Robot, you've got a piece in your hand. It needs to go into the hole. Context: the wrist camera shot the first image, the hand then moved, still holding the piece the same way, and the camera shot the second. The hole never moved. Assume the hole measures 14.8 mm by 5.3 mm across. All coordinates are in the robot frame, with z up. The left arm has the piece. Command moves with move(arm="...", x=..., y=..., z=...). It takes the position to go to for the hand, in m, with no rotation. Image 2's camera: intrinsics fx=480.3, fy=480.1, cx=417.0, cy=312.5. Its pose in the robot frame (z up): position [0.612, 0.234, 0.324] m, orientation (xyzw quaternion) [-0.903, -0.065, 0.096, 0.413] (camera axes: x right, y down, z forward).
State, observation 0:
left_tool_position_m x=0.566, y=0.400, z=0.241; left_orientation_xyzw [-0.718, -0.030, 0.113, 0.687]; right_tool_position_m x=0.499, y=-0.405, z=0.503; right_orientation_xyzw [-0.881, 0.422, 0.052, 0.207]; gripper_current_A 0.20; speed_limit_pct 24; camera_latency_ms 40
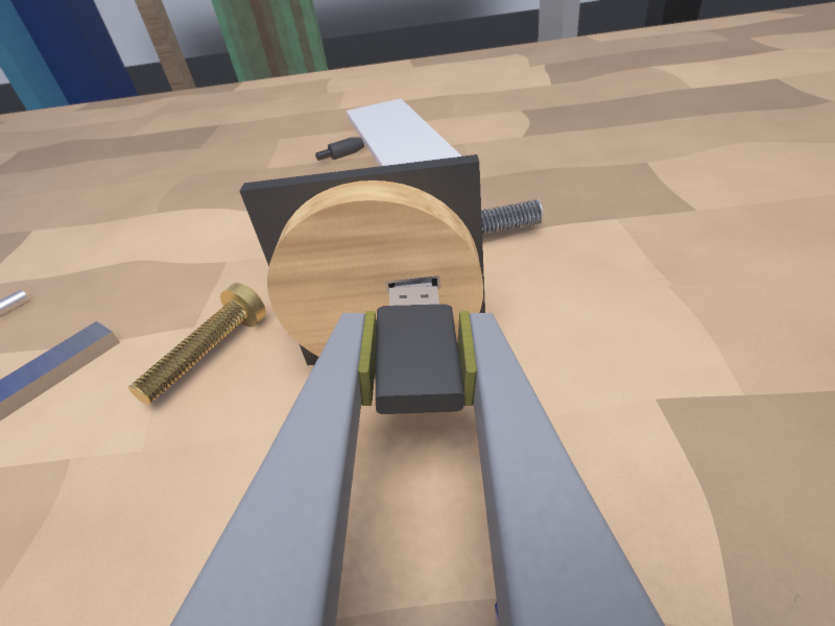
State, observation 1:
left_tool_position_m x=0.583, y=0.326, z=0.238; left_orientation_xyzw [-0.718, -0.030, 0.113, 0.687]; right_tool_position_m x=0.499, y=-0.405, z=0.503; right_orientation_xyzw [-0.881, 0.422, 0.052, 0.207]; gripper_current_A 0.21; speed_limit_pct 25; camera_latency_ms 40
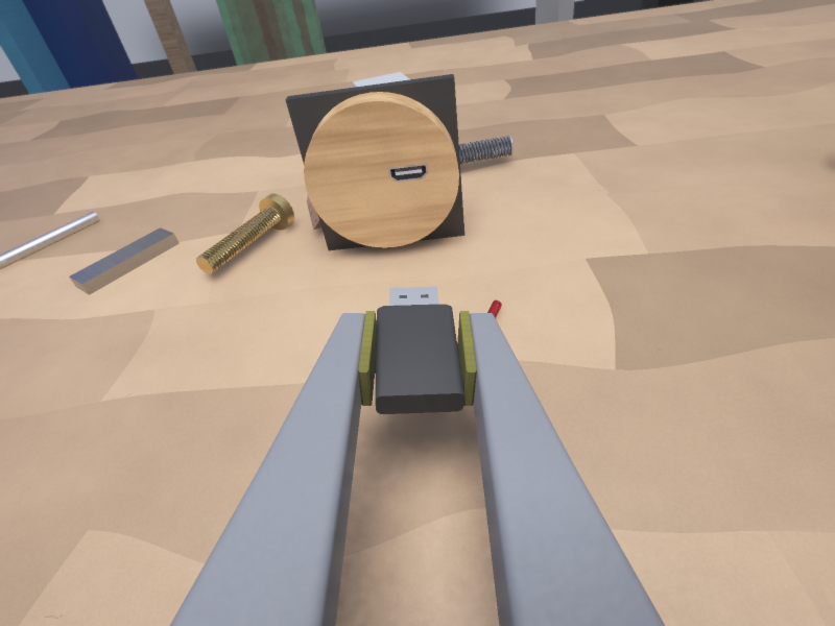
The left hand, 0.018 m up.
move(arm="left", x=0.583, y=0.326, z=0.256)
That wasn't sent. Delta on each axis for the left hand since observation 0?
x=0.017, y=-0.074, z=-0.003
